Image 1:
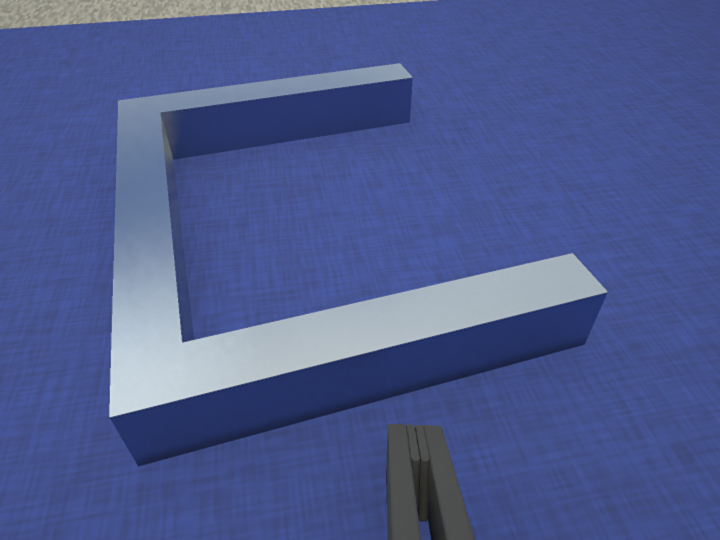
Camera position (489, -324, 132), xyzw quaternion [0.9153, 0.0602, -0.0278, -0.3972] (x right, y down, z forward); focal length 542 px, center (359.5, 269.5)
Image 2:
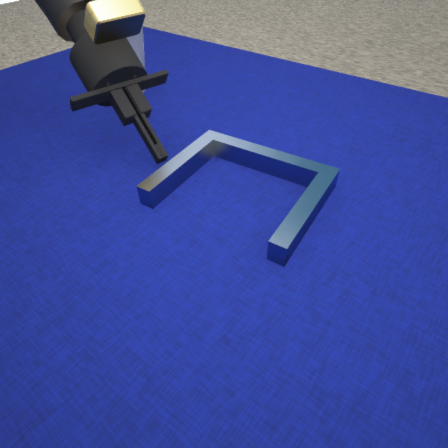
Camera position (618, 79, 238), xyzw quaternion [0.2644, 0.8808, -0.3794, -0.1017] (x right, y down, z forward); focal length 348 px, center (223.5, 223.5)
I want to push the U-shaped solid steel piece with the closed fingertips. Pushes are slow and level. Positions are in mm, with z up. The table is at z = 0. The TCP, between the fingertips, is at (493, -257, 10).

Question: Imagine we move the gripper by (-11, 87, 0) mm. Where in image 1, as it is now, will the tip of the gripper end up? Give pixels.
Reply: (398, 226)

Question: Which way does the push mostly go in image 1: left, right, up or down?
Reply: up

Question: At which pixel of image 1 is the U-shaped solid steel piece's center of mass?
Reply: (259, 210)

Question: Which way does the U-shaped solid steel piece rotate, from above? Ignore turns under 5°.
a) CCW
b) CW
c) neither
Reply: a
